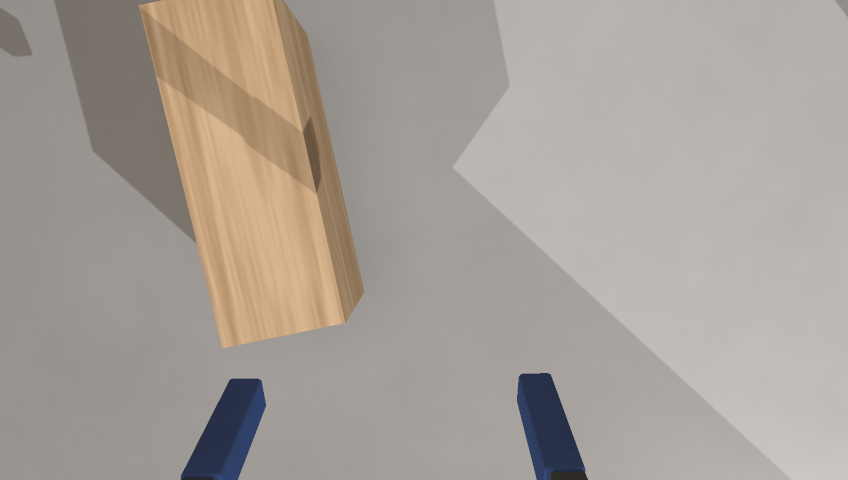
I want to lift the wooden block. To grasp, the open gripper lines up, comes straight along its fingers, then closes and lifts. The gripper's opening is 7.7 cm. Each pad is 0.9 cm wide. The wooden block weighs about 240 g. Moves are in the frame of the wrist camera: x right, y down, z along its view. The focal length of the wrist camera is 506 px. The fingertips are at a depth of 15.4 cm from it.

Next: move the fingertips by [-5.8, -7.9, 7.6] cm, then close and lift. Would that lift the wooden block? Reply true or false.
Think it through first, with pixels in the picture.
Open fingertips: [188, 168] and [358, 166]
Their height above the table: 2.3 cm
Way in: clear.
The fingers overlap it by 4.6 cm from their tips.
Width at the pads: 5.1 cm
Once gripped, the pads press on it about 10° from head-on.
Weight: about 240 g
Center of mass: [270, 172]
The pads can hold that.
Answer: true
